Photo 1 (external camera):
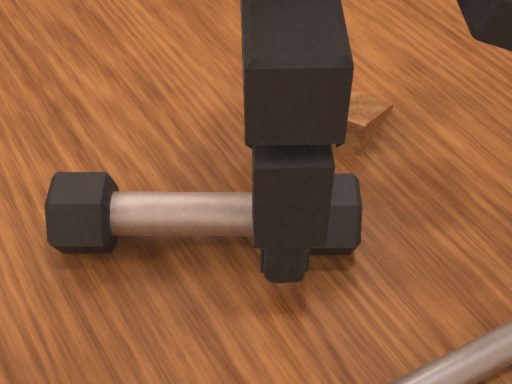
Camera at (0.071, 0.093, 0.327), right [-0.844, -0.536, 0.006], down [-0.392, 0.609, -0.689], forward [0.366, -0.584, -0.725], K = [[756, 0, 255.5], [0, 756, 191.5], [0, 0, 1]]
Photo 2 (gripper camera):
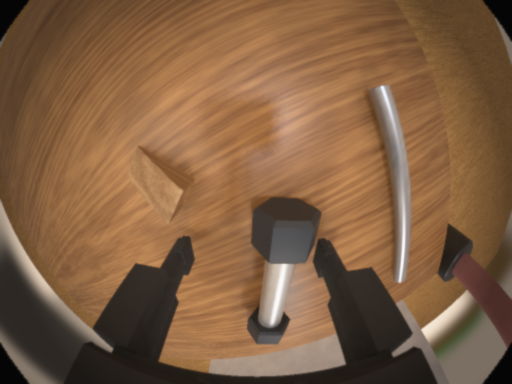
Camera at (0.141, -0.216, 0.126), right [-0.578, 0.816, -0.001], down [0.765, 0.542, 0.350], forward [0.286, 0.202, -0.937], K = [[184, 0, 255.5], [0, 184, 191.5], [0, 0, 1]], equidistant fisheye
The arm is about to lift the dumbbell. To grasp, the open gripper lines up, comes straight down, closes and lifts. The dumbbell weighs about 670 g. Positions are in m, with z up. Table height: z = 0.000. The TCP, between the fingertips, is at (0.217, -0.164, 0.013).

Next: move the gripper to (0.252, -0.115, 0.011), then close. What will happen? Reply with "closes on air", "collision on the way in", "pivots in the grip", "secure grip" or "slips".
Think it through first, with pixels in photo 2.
Open fingertips: (224, 292) and (322, 290)
Their height above the table: 0.011 m
Way in: clear.
The fingers overlap it by 0.021 m from their tips.
Width at the pads: 0.023 m
Once gripped, the pads press on it head-on.
Weight: about 670 g
Center of mass: (275, 291), 0.016 m horizontally from the middle of where it's gripped
The pads can hold that.
Answer: secure grip
